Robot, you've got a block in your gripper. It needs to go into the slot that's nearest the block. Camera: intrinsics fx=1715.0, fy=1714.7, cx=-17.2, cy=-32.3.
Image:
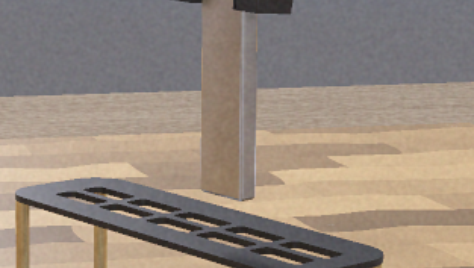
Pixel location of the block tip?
(227, 195)
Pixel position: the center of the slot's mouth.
(226, 239)
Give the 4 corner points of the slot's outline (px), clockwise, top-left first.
(193, 234), (213, 230), (260, 244), (239, 248)
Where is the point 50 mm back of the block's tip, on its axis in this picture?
(229, 34)
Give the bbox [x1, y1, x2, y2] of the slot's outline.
[193, 230, 260, 248]
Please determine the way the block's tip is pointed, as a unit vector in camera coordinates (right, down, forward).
[0.00, 1.00, 0.09]
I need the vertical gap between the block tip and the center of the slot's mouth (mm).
13.9 mm
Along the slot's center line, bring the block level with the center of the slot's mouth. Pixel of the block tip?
(227, 240)
